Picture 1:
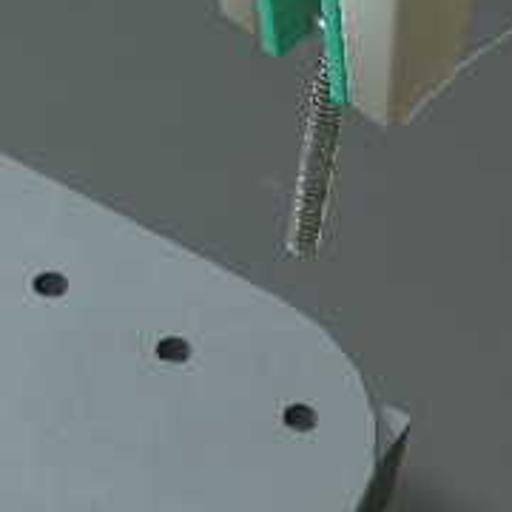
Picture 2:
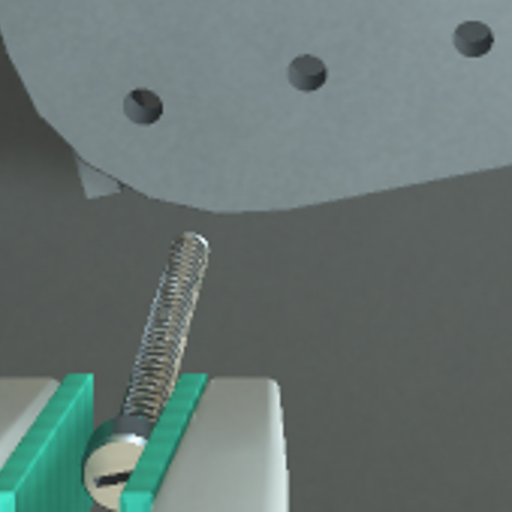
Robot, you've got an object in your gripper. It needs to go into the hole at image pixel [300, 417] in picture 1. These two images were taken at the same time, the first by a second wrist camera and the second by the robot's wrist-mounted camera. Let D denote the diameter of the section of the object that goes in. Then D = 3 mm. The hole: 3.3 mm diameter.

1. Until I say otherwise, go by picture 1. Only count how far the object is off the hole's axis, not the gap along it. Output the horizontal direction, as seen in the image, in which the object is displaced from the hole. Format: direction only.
left
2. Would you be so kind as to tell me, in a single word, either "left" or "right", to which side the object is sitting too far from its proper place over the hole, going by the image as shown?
left
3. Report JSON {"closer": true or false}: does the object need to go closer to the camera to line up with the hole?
{"closer": true}
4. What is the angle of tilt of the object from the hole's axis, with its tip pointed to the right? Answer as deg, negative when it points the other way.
0
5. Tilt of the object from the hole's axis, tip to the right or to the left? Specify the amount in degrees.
0°
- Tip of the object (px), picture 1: [302, 244]
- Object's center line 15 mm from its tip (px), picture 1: [324, 121]
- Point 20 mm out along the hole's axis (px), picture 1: [329, 274]
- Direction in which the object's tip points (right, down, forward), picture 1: [-0.18, 0.67, 0.72]
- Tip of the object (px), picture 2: [190, 248]
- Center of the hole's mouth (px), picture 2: [142, 107]
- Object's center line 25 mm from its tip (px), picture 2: [131, 454]
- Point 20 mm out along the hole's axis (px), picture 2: [95, 229]
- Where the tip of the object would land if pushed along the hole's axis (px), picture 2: [218, 149]
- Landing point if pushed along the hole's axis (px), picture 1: [281, 359]
